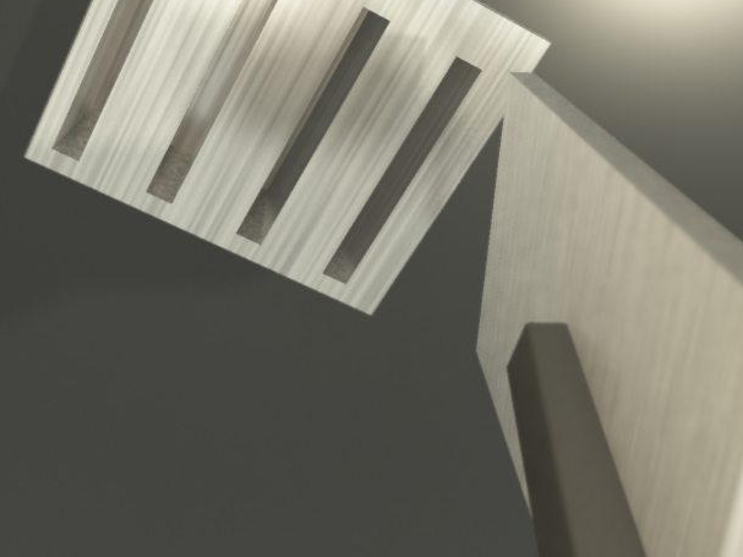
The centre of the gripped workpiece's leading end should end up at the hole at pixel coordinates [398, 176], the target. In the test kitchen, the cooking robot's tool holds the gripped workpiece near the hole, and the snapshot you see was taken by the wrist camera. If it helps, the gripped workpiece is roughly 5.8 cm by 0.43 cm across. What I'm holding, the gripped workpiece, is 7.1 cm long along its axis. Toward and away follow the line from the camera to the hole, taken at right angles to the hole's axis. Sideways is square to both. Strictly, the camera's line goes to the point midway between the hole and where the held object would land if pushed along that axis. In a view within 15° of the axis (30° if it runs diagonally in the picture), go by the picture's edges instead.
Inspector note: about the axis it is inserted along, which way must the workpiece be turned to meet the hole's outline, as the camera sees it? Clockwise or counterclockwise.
clockwise
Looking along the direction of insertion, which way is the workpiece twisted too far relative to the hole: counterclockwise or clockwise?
counterclockwise
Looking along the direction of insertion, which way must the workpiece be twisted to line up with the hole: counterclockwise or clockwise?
clockwise
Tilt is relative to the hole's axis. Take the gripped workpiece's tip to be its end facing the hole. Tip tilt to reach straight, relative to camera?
2.4° toward the camera.
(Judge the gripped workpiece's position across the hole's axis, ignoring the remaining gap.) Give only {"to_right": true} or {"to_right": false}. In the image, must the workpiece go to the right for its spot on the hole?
{"to_right": false}
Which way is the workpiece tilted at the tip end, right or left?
Right
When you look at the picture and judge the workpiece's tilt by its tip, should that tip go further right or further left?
The tip should go further left.
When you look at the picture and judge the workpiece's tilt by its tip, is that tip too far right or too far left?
The tip is too far right.
